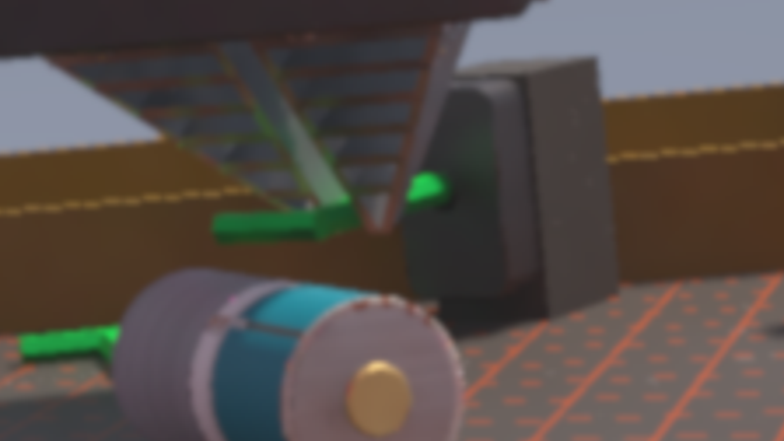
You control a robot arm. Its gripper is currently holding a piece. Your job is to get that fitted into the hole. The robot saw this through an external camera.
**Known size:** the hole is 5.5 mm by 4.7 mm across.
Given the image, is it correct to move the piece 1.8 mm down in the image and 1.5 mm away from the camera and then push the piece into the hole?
Yes. It's already straight, so go ahead.
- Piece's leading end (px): (439,187)
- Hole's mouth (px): (443,198)
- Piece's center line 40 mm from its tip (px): (317,222)
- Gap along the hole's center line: 3.0 mm
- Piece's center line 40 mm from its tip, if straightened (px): (317,222)
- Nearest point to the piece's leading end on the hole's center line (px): (435,200)
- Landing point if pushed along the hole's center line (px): (448,185)
